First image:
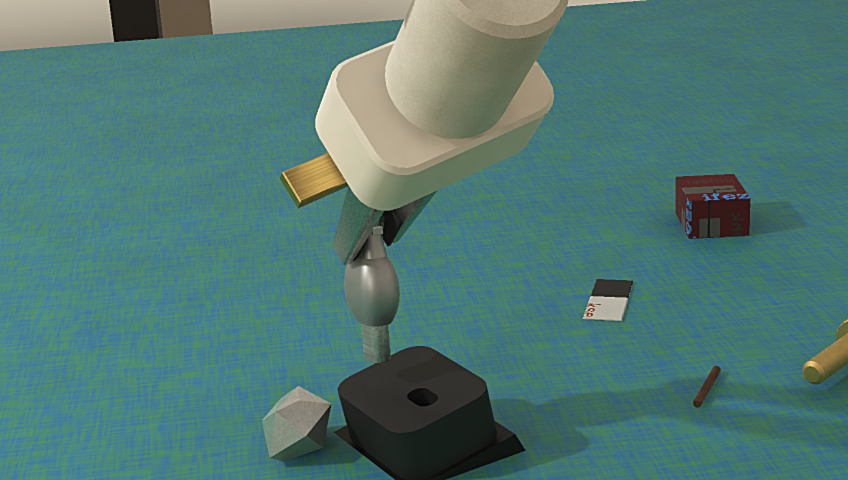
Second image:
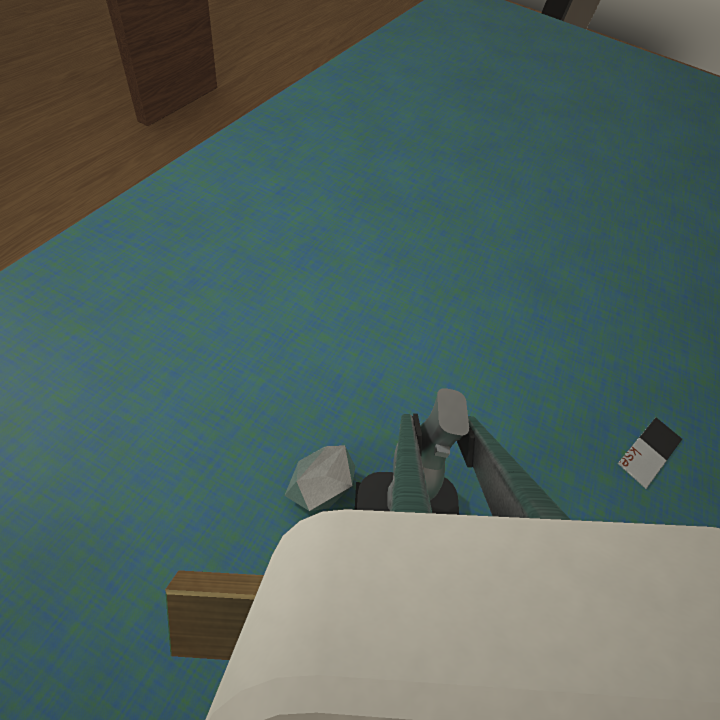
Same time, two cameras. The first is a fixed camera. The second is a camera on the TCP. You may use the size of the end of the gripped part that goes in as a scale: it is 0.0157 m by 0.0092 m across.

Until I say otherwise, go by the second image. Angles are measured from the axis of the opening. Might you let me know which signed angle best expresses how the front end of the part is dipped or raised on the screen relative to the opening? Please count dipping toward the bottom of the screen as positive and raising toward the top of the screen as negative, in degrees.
+8°
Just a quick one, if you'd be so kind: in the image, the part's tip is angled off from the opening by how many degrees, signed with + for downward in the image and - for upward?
+8°
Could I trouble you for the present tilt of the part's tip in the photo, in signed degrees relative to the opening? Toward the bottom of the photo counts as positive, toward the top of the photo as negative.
+8°
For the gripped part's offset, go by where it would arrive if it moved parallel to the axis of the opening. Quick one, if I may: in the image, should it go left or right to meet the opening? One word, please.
right
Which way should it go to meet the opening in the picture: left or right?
Right
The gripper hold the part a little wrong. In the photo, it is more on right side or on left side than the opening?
Left side
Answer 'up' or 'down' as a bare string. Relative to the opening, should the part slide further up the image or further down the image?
down
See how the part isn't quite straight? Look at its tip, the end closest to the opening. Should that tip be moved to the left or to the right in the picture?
Right
